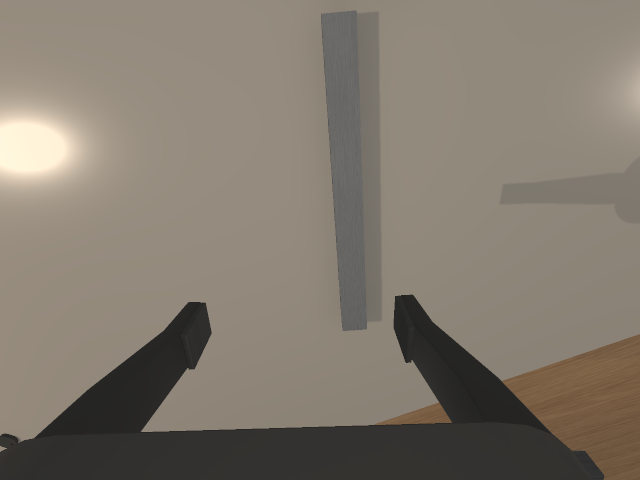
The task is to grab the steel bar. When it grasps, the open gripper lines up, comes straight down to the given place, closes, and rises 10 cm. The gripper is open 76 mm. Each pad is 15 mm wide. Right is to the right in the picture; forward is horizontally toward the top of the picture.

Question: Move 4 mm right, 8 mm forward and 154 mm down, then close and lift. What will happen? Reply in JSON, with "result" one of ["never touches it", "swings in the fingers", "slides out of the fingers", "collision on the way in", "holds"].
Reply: {"result": "collision on the way in"}

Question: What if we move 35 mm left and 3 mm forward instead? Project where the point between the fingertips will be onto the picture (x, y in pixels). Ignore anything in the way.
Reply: [216, 308]

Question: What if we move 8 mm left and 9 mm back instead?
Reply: [283, 331]

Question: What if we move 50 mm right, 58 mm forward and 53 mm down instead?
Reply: [405, 153]

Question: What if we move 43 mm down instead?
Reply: [305, 267]
